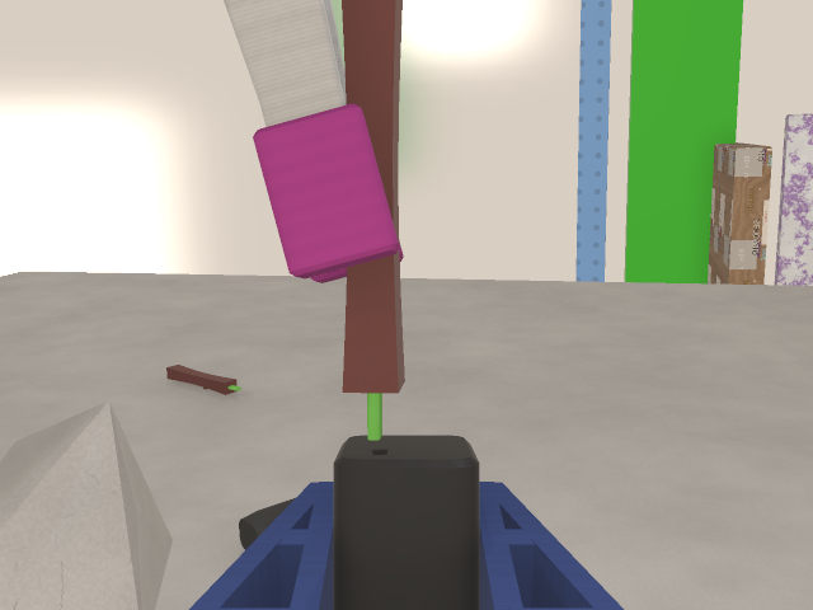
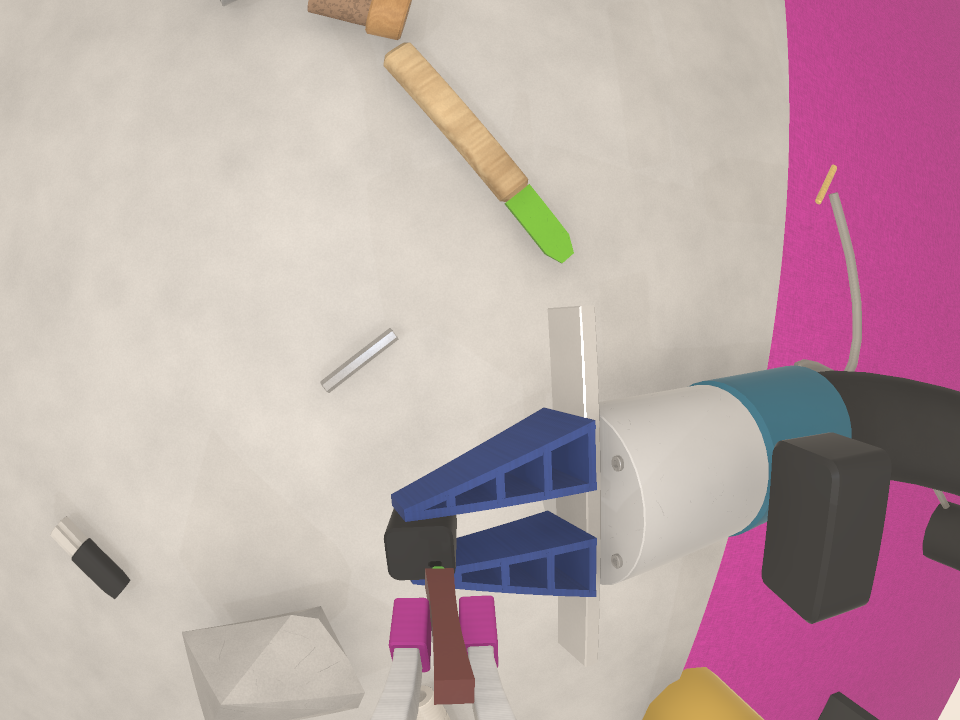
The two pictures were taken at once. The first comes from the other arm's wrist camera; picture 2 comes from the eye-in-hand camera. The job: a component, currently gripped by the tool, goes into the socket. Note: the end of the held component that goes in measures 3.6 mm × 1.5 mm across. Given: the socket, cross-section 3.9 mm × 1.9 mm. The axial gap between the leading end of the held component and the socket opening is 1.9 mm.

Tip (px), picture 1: [375, 437]
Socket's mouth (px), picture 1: [379, 451]
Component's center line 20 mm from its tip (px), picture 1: [374, 265]
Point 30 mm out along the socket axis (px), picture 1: [379, 196]
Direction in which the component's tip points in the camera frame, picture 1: [0.00, 1.00, 0.09]
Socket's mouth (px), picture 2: [435, 564]
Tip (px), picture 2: [438, 568]
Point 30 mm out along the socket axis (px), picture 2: [429, 621]
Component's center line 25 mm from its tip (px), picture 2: [443, 615]
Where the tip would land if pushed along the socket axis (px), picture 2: [438, 565]
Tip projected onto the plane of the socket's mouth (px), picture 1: [375, 453]
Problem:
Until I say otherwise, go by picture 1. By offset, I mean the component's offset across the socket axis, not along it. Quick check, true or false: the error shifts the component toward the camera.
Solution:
True
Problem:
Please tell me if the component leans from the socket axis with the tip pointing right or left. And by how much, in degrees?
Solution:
0°
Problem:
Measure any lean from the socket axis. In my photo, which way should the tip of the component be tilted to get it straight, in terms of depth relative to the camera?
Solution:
Toward the camera
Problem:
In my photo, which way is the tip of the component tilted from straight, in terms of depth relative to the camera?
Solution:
Away from the camera
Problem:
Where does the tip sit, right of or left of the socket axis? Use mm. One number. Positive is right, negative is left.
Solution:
-0.6
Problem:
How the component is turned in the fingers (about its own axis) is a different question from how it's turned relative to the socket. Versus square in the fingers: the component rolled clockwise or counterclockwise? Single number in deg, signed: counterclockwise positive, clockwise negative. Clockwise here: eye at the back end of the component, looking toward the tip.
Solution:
-4
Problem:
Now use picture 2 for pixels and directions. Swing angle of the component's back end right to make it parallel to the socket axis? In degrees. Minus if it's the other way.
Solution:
-5
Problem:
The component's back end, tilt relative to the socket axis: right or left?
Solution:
Right
